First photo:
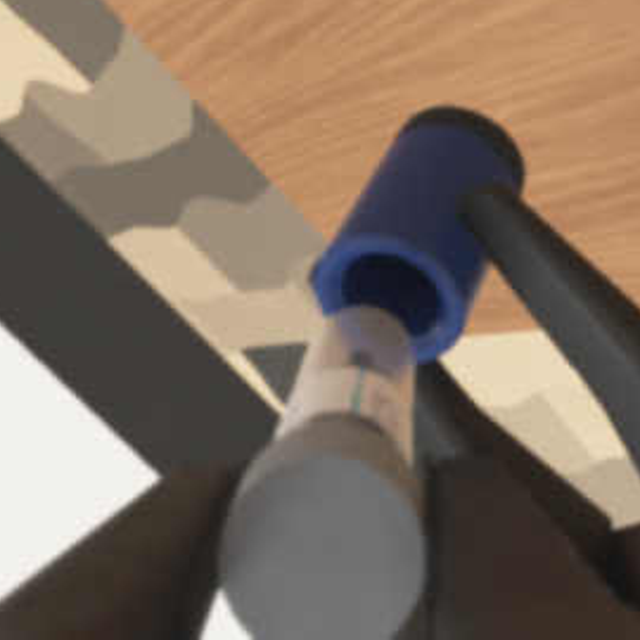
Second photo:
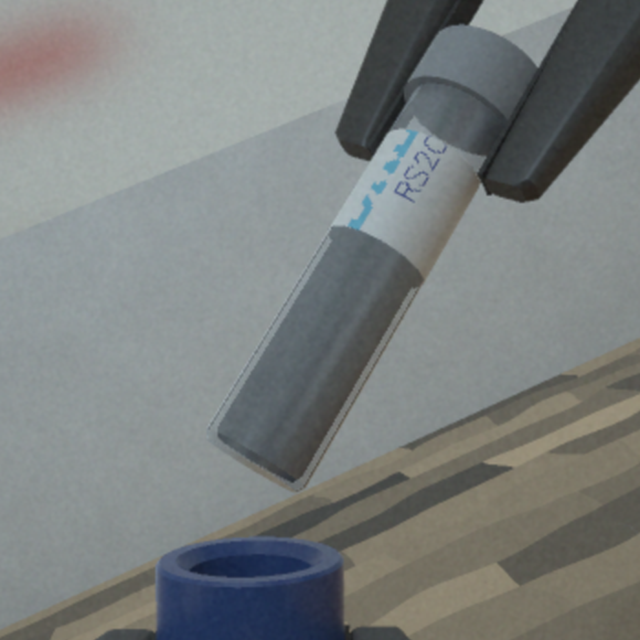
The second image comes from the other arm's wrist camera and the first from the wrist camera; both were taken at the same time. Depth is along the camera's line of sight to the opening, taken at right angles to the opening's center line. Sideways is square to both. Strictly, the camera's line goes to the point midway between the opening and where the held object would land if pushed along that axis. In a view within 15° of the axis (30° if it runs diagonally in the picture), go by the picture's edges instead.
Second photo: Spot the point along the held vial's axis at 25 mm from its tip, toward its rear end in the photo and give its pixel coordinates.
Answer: [361, 282]
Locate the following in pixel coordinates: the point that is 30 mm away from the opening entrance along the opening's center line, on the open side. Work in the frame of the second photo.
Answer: [248, 289]
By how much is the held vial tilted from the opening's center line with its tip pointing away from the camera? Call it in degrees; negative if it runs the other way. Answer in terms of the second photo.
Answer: -12.7
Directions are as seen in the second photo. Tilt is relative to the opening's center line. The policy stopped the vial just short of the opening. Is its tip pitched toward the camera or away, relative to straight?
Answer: Its tip is pitched toward the camera.
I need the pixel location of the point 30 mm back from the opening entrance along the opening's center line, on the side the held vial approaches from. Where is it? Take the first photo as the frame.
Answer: [294, 482]
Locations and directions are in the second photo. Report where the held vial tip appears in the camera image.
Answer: [251, 466]
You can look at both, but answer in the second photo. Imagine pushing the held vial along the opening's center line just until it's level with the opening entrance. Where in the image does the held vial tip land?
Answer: [252, 557]
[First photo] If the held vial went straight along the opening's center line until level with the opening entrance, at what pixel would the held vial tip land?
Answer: [389, 303]
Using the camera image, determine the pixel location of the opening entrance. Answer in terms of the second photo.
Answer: [250, 557]
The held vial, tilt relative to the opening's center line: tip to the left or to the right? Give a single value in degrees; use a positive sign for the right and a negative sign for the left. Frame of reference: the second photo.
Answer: -31.8
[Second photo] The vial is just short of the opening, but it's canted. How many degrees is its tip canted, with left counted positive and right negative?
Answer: +31.8°
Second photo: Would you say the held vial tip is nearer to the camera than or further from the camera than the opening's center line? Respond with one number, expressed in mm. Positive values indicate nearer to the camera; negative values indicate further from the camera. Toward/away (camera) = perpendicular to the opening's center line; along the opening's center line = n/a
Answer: 0.2
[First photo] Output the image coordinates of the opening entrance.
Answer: [387, 302]
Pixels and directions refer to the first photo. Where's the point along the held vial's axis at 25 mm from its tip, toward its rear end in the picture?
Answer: [348, 422]
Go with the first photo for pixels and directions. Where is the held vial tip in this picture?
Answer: [361, 357]
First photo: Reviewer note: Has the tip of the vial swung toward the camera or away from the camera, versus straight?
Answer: The tip has swung 33.8° away from the camera.
